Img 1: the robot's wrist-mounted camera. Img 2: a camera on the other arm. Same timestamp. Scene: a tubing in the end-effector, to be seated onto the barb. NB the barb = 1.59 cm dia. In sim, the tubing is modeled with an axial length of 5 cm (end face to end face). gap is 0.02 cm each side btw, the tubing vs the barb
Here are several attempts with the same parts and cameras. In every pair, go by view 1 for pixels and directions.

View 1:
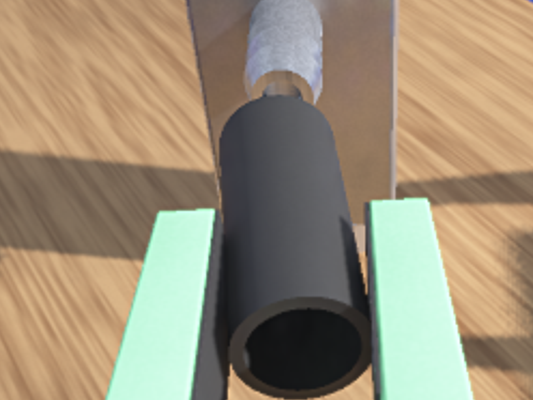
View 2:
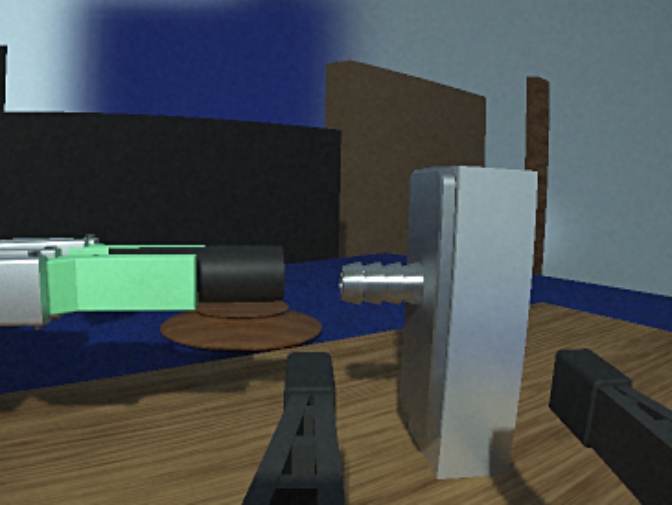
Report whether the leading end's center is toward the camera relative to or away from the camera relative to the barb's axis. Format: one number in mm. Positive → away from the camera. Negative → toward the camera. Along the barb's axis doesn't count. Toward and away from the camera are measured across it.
-3.3
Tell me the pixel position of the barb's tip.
(282, 99)

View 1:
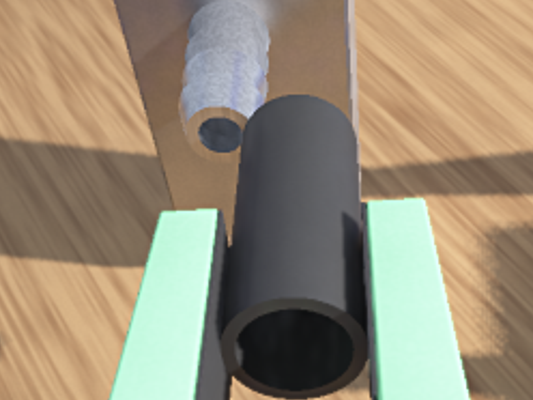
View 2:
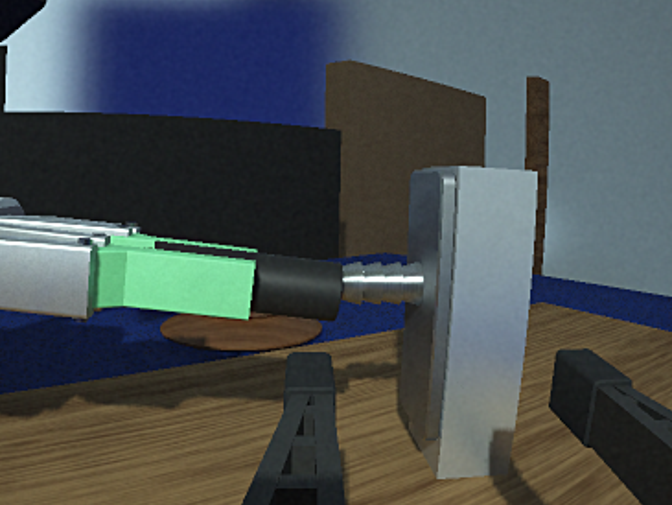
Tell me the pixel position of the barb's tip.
(220, 135)

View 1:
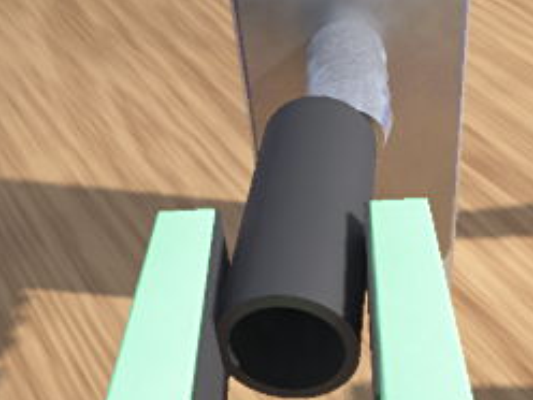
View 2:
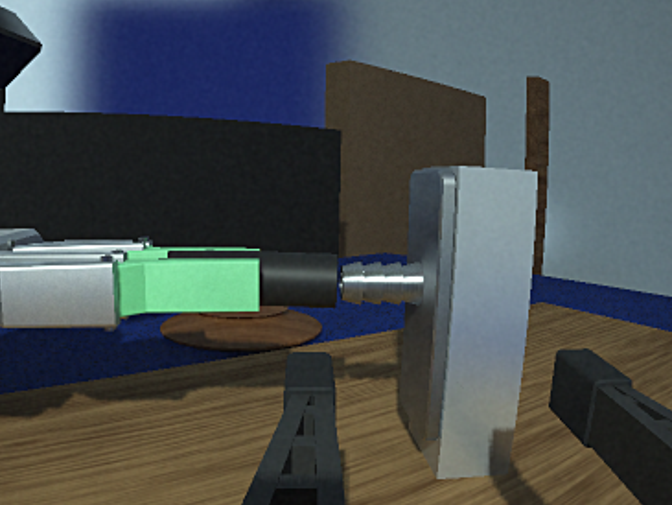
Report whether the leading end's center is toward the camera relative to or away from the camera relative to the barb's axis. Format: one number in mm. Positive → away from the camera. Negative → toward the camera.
+0.4
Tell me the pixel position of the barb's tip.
(349, 141)
